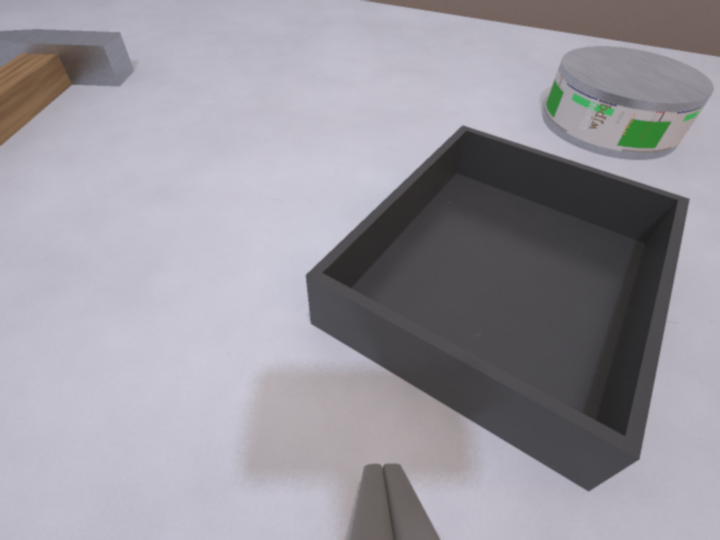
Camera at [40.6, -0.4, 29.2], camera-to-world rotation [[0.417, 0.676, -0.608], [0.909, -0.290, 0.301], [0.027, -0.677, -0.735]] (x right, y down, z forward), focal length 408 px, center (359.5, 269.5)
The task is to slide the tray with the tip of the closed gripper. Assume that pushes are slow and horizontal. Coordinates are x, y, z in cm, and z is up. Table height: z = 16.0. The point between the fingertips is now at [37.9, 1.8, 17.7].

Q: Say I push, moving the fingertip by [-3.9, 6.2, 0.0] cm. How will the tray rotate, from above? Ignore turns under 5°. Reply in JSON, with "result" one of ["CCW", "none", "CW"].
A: {"result": "none"}

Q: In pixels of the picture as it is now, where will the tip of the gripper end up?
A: [485, 293]

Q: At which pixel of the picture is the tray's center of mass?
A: [504, 267]

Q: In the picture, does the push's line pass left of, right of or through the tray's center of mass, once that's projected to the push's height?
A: Through it
